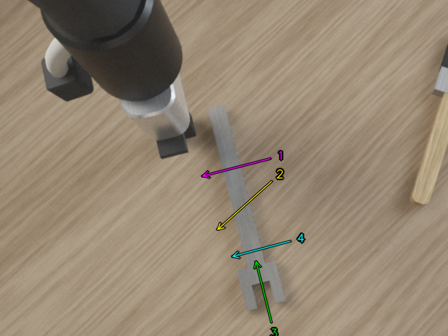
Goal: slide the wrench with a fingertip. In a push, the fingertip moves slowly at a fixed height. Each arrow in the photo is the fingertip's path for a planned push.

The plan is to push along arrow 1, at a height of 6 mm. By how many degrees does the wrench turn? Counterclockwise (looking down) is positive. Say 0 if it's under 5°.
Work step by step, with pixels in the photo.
The push goes from (270, 158) to (202, 176).
In the photo, it goes mostly left.
The center of mass is at (243, 213).
The push's line passes above the center of mass.
Pushing left, above the center of mass, turns it counterclockwise.
Answer: 26
